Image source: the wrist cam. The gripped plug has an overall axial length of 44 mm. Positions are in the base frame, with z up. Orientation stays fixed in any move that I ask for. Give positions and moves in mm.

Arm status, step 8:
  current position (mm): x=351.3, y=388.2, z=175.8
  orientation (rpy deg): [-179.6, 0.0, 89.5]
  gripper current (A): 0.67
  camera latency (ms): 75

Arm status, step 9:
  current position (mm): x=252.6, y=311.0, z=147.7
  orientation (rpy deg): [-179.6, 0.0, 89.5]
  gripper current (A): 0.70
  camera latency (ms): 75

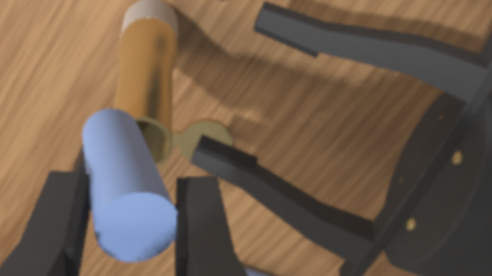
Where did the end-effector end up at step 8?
x=351.3, y=388.2, z=175.8

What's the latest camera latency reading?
75 ms

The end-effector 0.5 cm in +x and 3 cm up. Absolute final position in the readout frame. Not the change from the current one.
x=257.6, y=311.0, z=177.7
